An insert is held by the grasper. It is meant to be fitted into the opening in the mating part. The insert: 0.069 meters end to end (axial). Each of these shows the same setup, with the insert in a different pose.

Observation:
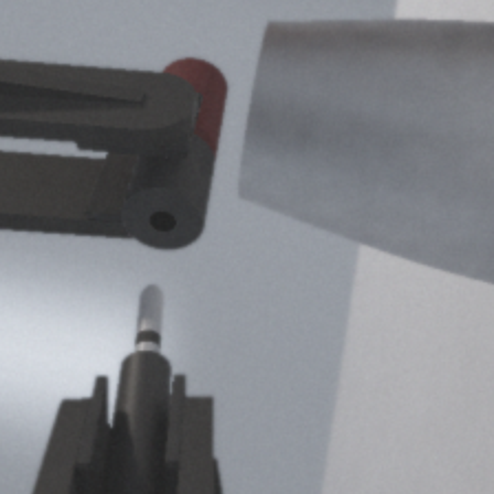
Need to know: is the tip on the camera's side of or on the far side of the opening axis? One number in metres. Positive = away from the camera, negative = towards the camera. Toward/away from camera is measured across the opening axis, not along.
0.0049
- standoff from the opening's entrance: 0.0087 m

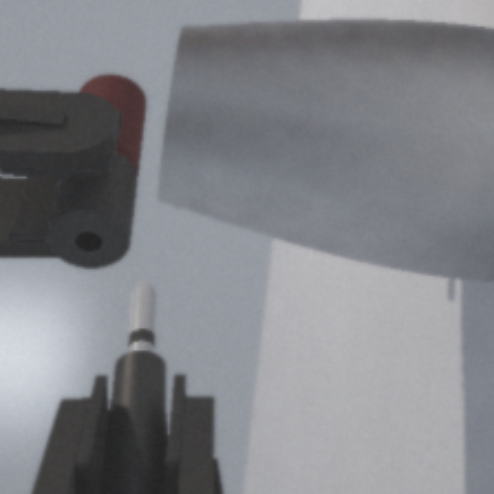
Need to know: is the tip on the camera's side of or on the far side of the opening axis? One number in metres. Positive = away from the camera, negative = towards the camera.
-0.0017
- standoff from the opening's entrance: 0.0093 m

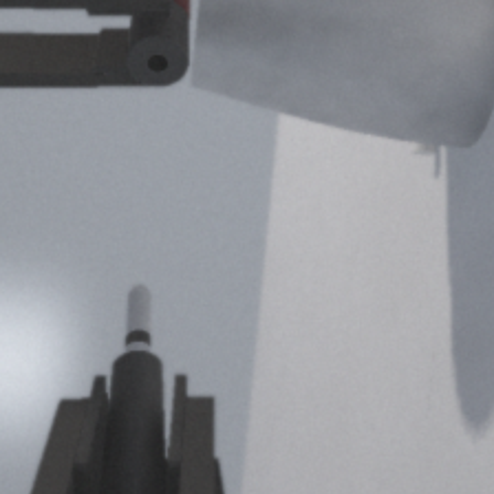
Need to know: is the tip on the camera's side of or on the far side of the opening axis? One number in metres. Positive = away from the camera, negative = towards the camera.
-0.0029
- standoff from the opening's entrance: 0.0600 m

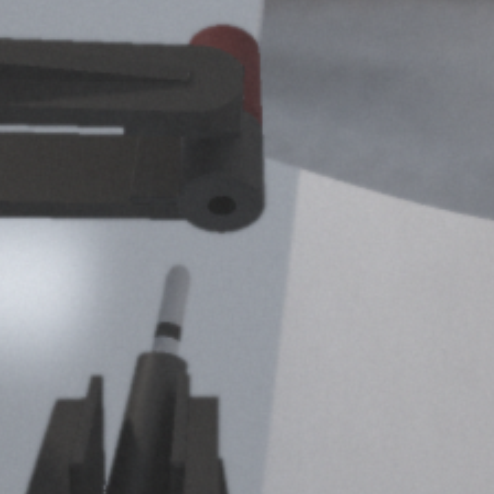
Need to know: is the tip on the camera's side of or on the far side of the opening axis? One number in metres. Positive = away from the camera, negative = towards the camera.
0.0051
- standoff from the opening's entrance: 0.0070 m

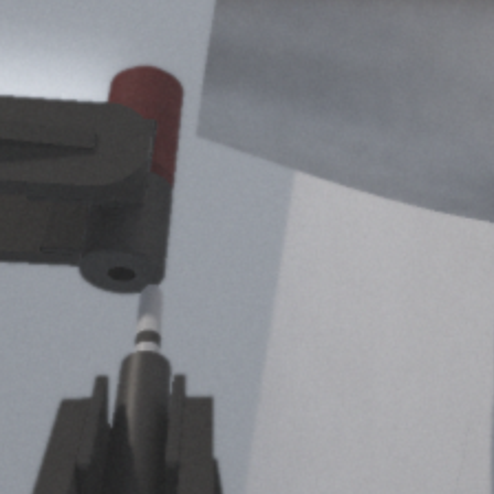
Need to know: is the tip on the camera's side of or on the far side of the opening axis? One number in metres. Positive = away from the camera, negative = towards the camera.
0.0004
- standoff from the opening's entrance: 0.0017 m
